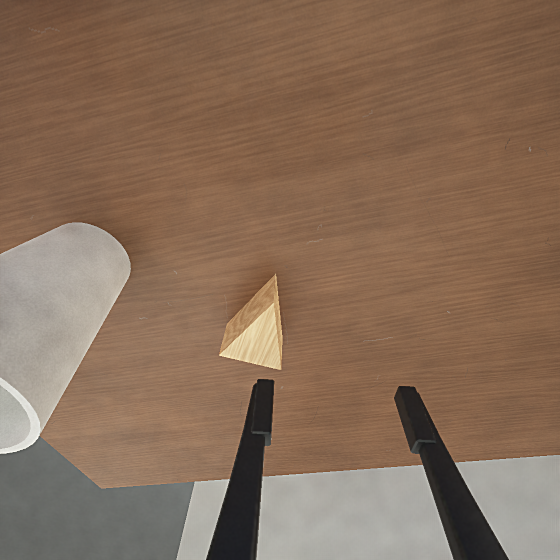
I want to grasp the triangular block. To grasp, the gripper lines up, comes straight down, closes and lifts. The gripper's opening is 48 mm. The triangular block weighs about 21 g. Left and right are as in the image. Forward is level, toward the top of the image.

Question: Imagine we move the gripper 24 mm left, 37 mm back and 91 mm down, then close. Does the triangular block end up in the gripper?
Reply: No

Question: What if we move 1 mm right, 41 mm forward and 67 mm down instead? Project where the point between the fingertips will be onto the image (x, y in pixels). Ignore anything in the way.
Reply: [329, 223]

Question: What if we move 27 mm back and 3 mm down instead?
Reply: [328, 420]

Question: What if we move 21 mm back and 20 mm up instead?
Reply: [335, 467]

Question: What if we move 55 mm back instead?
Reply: [323, 459]
